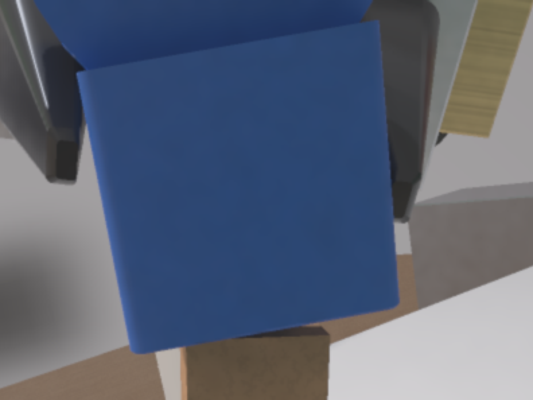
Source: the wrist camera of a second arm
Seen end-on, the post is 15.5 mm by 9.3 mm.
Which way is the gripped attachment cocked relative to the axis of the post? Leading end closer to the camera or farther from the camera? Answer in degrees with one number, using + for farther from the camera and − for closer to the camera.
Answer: 1
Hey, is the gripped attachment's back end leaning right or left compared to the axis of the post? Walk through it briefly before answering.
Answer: Leading end at [252, 311]
20 mm back along its center line: [223, 100]
If it were straight, that would be at [254, 97]
The difference has a component of 30.6 px left
At about 10.73 px/mm, that's 30.6 / 10.73 = 2.9 mm
Its back end leans asin(2.9 / 20) = 8° that way, so its leading end points right
Final answer: left
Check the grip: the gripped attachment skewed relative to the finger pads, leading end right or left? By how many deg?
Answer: right, 16 deg
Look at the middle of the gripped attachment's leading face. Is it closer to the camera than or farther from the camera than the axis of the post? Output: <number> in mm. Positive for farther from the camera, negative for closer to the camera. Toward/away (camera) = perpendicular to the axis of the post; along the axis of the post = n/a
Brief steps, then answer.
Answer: Leading end at [252, 311], post at [252, 328]
Gap along the axis ≈ 3.5 mm
Pushed straight on, it lands at [252, 344]
Its miss has a component of 16.5 px closer to the camera
Scale that way ≈ 2.16 px/mm
Offset = 16.5 / 2.16 = 7.6 mm
Final answer: -7.6
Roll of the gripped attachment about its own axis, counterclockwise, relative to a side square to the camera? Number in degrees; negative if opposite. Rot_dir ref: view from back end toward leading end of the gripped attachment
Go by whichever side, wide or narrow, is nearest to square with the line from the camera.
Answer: 7
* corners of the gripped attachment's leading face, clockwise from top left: [126, 313], [352, 272], [404, 307], [131, 357]
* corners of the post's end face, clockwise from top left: [179, 321], [312, 316], [330, 335], [185, 340]
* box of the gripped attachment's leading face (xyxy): [126, 272, 404, 357]
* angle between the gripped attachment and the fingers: 74 deg
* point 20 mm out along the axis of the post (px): [253, 134]
